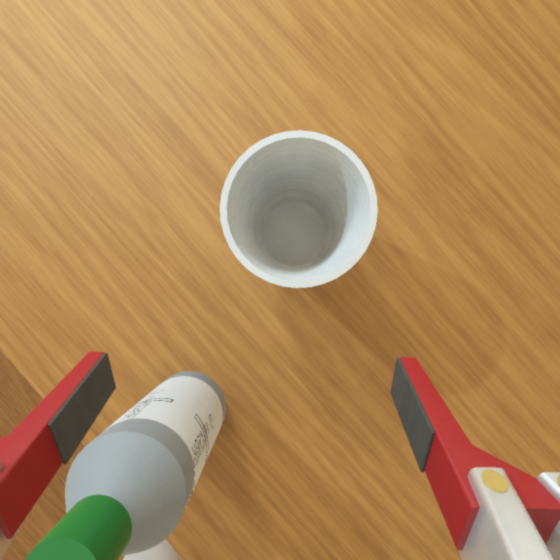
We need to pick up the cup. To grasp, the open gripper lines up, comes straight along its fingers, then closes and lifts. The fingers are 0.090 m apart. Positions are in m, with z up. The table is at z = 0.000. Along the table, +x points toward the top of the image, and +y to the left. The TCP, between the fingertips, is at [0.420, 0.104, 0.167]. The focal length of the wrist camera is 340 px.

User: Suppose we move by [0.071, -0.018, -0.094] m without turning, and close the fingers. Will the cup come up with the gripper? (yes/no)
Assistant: yes
